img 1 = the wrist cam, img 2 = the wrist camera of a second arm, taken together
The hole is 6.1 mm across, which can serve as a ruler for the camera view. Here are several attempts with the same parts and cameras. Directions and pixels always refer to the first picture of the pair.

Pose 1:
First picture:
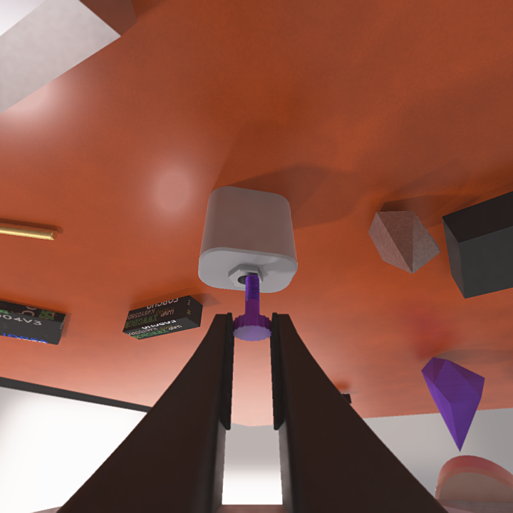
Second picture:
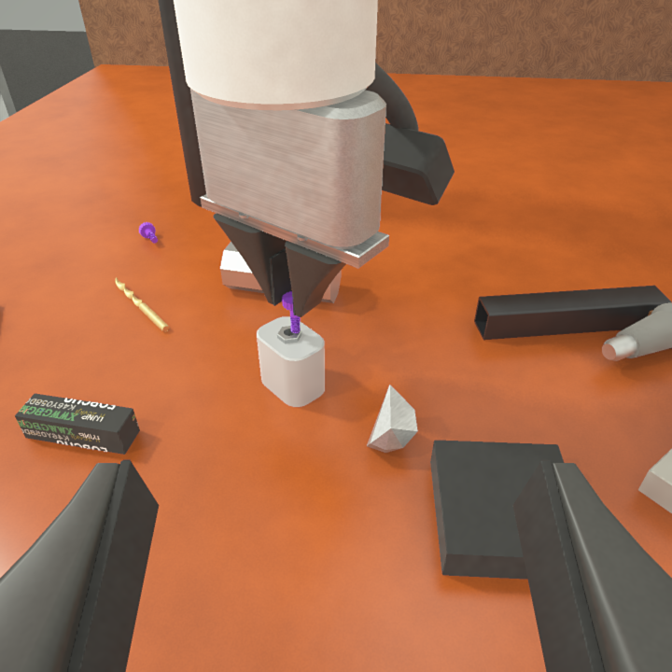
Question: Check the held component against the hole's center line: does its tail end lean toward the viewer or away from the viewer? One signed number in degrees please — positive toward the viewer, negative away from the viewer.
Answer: 1.0
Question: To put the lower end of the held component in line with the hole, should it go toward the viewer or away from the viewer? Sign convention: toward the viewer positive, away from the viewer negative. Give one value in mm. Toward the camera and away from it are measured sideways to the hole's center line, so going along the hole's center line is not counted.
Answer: -2.3
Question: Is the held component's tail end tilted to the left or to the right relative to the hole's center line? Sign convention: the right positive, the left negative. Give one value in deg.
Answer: -0.4
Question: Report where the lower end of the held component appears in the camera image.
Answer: (252, 278)
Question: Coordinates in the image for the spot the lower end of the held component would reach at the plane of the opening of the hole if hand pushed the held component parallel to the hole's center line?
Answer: (252, 276)
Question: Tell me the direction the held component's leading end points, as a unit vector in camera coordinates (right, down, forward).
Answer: [0.01, -0.77, 0.64]

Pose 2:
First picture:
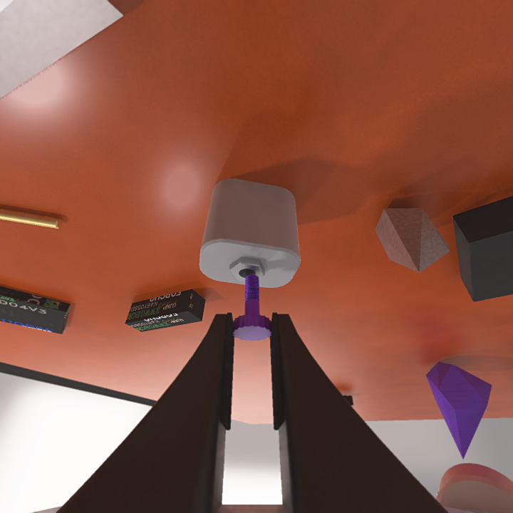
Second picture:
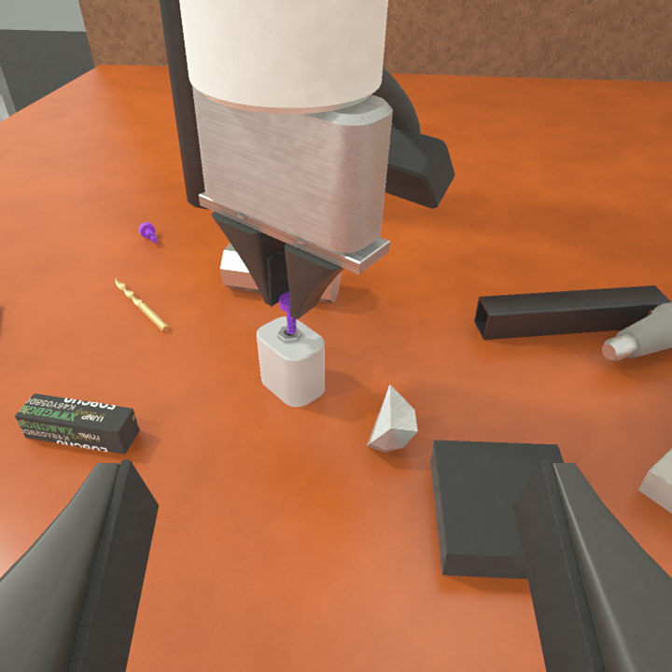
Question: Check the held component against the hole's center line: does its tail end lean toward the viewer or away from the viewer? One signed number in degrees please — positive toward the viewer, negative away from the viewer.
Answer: 0.1
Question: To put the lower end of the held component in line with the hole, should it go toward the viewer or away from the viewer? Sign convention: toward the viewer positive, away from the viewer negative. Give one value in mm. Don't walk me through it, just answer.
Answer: 0.1
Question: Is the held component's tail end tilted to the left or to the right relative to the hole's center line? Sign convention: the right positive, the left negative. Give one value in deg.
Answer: 2.3
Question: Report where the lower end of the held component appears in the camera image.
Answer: (252, 277)
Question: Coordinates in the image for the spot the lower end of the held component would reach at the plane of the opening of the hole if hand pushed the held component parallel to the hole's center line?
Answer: (252, 273)
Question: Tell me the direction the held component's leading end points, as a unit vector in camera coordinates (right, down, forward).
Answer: [0.00, -0.78, 0.62]

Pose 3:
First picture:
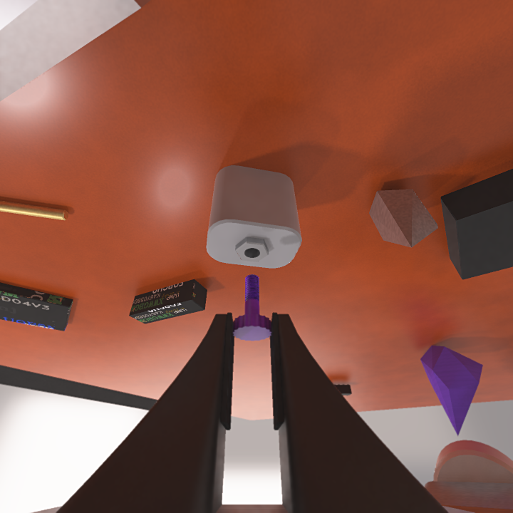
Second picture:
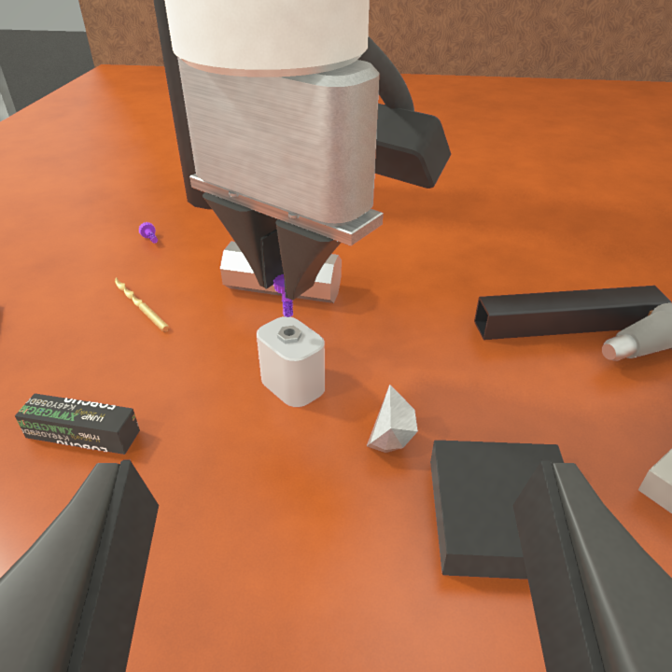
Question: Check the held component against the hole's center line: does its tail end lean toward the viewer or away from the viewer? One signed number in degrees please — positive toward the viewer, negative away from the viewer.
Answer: 0.0
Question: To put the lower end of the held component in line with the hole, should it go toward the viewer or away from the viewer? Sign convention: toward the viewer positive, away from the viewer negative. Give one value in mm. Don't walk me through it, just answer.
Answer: 0.0
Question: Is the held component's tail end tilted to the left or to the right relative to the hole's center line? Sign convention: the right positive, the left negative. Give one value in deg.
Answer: 0.0
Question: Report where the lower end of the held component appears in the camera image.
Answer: (252, 277)
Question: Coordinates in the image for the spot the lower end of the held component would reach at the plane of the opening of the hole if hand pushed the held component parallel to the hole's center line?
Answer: (252, 253)
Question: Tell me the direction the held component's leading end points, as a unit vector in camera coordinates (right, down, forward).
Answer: [0.00, -0.78, 0.62]

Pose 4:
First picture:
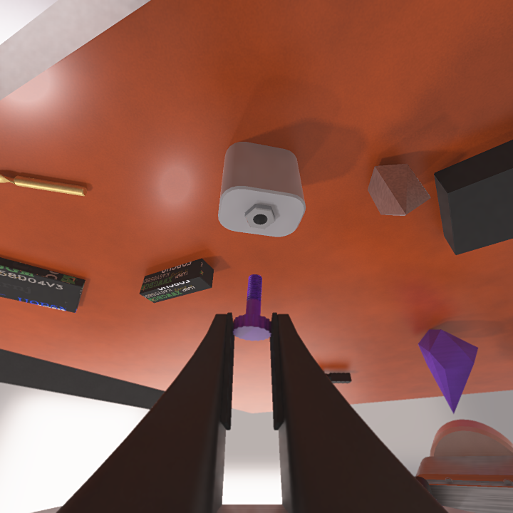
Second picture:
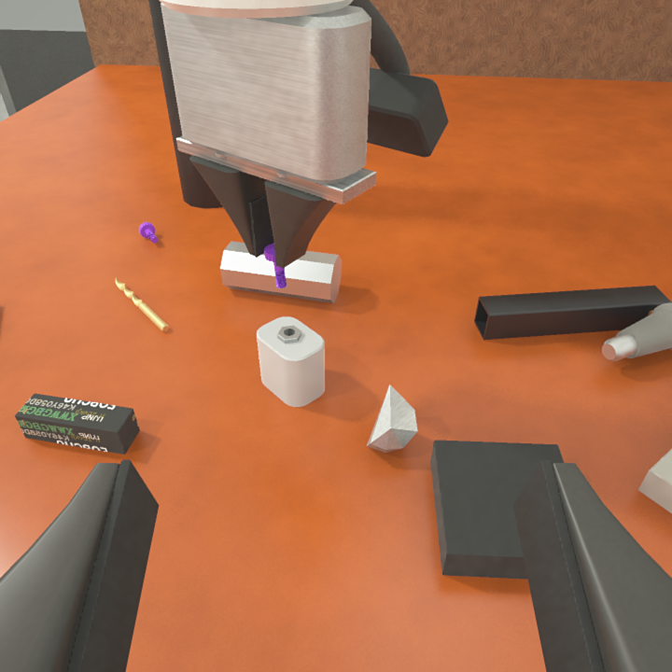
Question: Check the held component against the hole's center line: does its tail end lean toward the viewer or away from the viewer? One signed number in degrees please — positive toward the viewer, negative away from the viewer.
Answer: -0.7
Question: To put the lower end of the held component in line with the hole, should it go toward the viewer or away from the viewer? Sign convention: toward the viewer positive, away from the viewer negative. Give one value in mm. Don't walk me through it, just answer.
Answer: 1.0
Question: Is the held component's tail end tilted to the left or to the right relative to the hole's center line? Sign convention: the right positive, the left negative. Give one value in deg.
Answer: -3.7
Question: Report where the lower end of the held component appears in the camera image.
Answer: (255, 277)
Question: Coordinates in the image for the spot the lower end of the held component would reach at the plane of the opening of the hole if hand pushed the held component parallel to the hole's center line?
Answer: (254, 221)
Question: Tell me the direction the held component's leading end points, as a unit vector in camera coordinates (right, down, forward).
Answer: [0.06, -0.79, 0.61]
